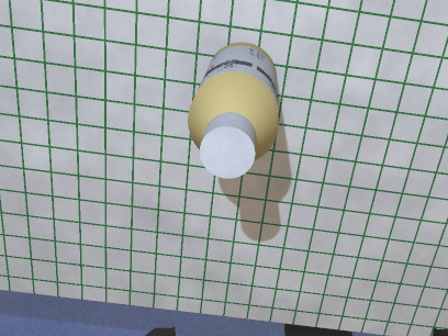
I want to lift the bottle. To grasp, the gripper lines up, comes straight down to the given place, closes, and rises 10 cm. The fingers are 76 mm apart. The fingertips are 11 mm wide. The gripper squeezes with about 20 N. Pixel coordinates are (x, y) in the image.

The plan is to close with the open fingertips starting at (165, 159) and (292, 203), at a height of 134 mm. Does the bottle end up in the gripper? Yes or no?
No
